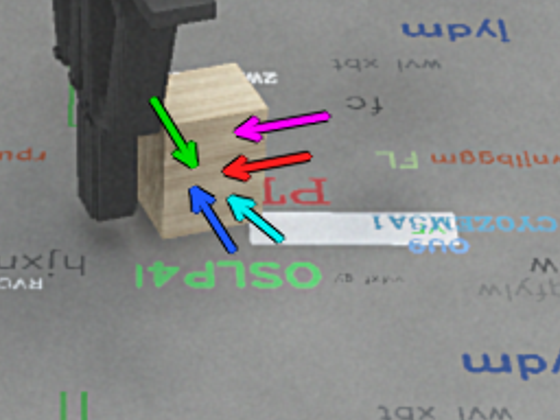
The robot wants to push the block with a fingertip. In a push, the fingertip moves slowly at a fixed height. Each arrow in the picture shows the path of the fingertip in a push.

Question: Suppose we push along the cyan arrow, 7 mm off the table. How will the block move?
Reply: It slides, and turns counterclockwise by about 25° (seen from above).
